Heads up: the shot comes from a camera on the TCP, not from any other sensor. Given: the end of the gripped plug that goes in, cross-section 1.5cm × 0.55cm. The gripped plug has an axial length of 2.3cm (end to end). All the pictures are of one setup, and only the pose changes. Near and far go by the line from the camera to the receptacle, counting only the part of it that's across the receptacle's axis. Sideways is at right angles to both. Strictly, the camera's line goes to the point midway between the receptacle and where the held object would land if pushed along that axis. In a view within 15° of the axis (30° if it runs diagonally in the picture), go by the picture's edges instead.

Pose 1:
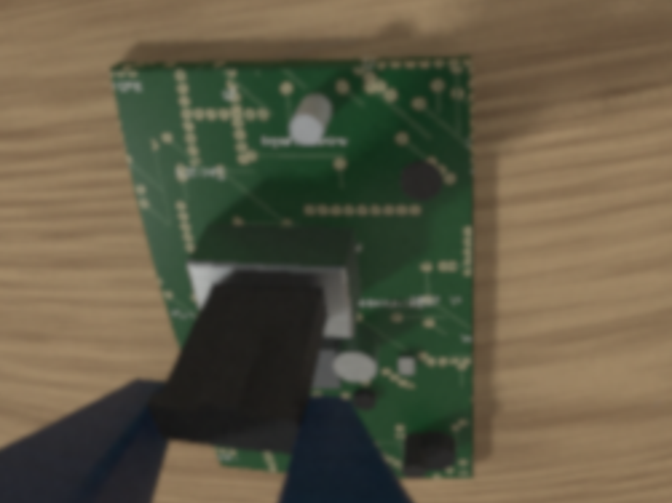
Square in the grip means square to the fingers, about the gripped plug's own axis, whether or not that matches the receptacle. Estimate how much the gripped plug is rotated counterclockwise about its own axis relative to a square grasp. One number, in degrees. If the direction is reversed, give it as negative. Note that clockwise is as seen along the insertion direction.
0
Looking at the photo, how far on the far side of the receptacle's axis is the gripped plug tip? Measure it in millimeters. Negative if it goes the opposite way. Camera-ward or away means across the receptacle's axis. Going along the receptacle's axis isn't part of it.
0.0
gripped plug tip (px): (269, 303)
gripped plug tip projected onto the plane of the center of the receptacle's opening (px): (269, 302)

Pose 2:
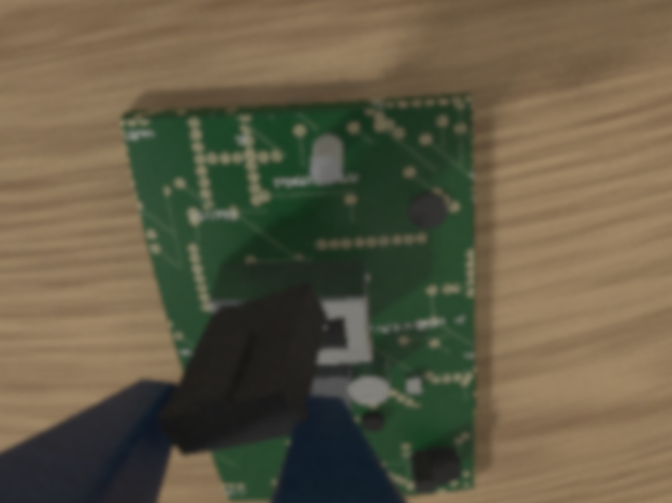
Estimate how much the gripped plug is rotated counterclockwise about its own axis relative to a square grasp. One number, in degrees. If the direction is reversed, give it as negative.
21
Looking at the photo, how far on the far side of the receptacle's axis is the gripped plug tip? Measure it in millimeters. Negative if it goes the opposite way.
-4.1
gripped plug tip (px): (269, 312)
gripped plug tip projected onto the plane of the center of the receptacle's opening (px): (269, 309)

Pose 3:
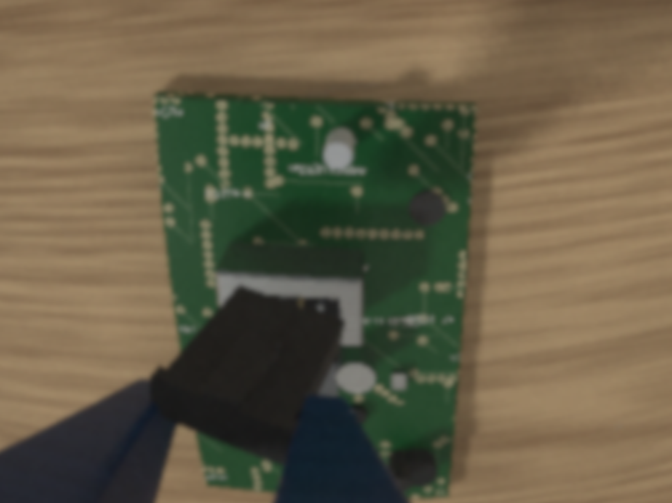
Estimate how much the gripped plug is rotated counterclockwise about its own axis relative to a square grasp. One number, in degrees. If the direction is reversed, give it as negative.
-15
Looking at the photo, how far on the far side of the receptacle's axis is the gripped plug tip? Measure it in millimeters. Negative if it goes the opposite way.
-4.7
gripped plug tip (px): (289, 317)
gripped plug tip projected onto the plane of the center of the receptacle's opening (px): (296, 287)

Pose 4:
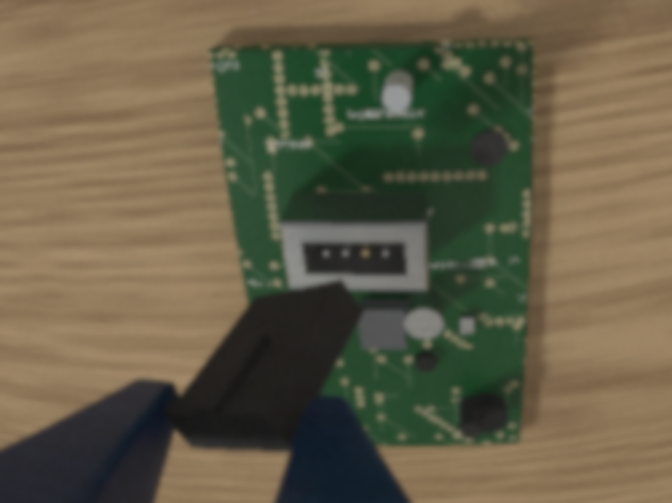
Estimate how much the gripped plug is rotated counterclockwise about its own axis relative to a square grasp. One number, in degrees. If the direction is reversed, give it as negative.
26
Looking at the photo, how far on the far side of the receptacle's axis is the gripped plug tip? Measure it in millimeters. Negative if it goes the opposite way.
-0.3
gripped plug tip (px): (308, 303)
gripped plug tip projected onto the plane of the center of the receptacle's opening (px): (324, 249)

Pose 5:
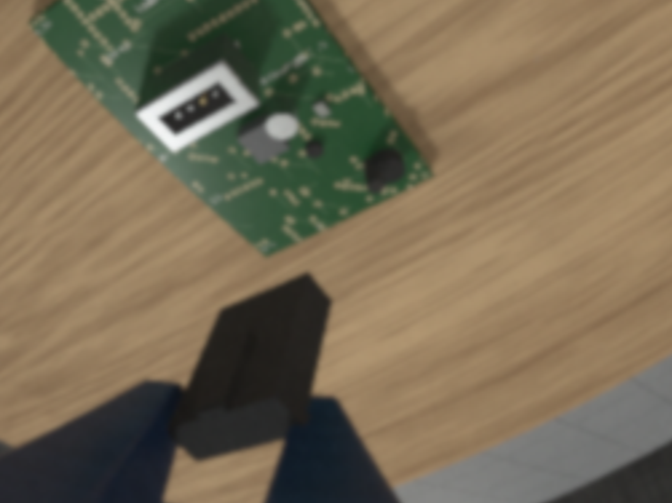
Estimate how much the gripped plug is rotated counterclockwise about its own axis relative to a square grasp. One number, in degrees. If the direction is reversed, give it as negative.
29
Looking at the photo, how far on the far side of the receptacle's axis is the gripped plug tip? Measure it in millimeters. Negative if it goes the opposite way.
-5.0
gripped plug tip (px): (275, 303)
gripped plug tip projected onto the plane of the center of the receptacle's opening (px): (265, 92)

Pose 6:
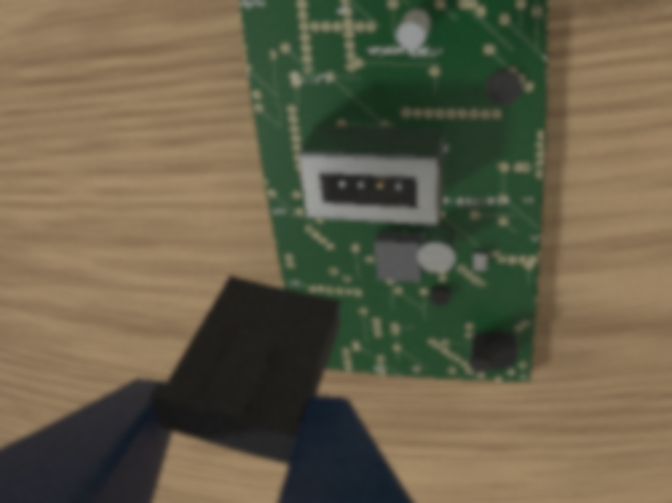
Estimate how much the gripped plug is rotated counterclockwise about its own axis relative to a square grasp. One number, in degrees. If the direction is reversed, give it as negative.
-9
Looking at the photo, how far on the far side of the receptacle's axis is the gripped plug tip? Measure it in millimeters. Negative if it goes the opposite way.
6.6
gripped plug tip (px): (284, 301)
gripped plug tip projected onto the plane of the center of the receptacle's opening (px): (327, 210)

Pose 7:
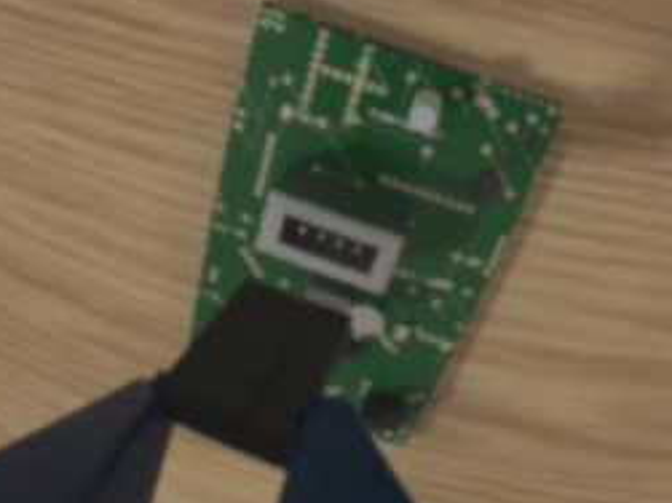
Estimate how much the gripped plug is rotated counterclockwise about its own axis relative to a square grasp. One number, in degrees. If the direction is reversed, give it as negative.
-13
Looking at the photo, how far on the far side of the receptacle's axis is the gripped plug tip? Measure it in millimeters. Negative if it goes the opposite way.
-0.1
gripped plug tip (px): (297, 310)
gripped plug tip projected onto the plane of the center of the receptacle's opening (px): (327, 244)

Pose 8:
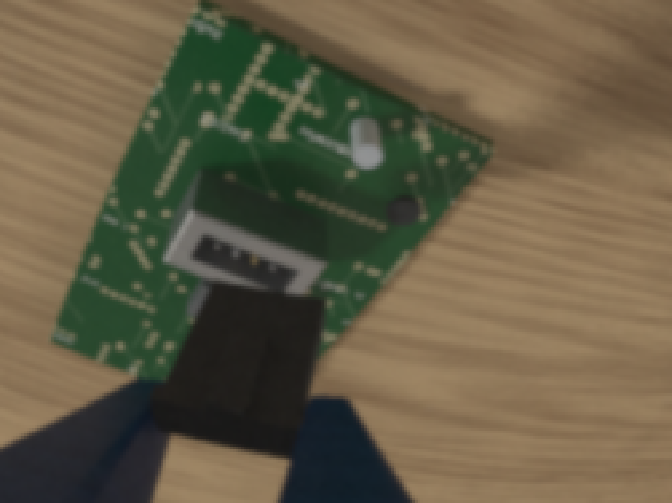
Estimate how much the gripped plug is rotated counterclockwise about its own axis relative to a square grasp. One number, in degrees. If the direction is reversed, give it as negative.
-9
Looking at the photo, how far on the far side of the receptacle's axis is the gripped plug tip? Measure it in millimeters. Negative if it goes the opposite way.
-3.1
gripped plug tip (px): (269, 303)
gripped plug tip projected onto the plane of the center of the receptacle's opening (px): (272, 253)
